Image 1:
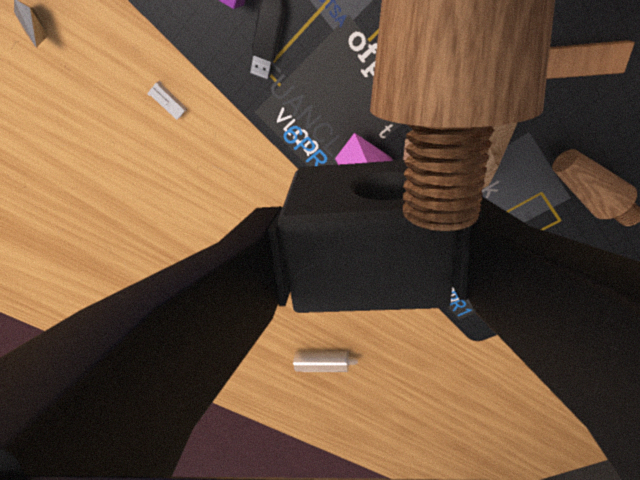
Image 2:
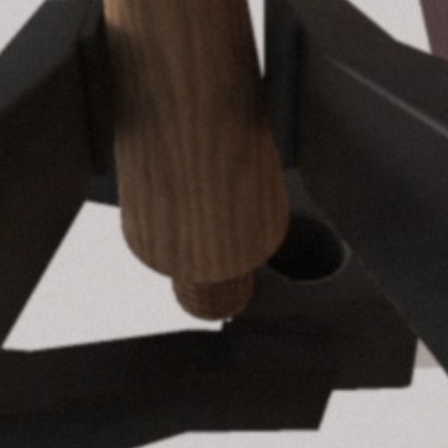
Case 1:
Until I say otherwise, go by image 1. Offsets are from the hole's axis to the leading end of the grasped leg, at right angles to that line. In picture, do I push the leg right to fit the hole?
No
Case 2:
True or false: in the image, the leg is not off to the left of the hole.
True
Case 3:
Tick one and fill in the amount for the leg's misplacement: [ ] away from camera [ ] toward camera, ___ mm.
Toward camera, 17.2 mm
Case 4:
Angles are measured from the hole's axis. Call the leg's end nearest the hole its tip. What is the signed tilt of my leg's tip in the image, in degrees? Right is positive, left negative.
-2°
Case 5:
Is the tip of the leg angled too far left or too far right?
Too far left
